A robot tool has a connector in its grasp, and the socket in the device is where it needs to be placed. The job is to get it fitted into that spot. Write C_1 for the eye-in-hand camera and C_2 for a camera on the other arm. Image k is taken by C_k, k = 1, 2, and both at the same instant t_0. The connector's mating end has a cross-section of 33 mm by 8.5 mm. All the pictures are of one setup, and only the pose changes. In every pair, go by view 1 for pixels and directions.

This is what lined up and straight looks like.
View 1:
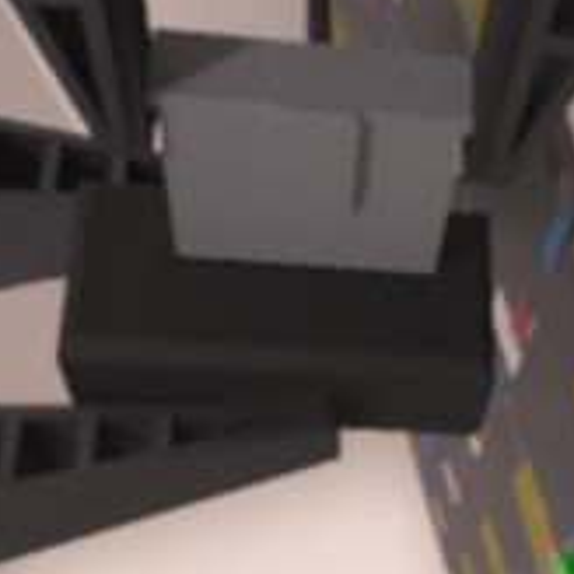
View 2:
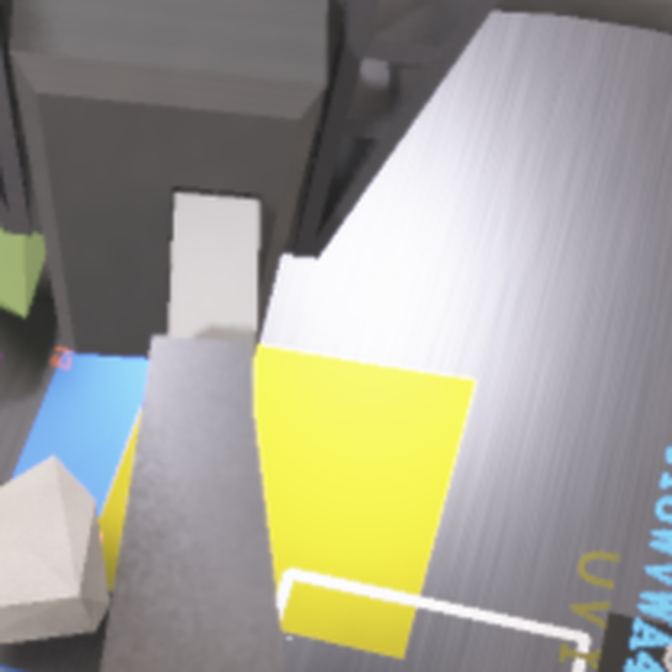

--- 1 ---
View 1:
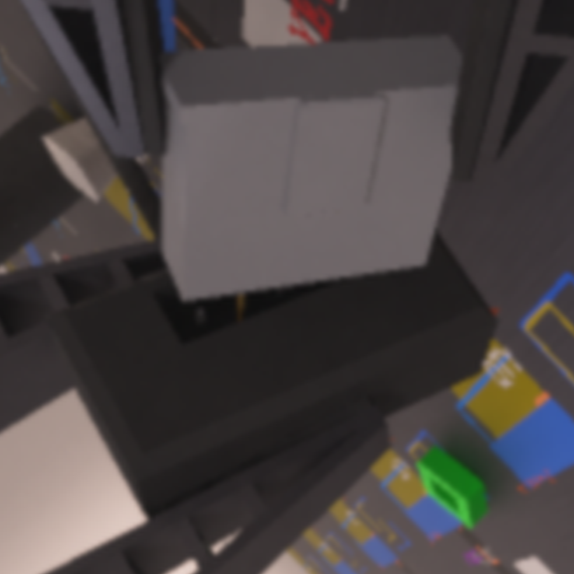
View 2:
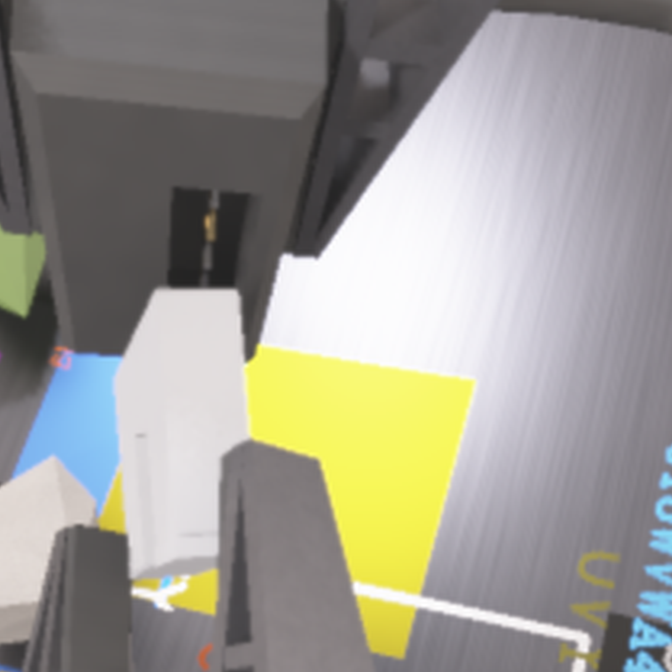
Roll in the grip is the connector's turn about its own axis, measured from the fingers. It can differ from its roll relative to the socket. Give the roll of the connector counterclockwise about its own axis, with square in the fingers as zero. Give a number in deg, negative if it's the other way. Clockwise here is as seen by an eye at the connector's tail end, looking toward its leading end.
22
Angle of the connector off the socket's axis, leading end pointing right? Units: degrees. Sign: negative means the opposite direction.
-5
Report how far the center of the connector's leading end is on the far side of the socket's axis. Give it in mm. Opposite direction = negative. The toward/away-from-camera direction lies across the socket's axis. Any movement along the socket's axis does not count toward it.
-3.7
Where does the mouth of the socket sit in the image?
(279, 273)
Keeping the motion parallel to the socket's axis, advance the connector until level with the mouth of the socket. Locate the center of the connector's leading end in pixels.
(296, 296)
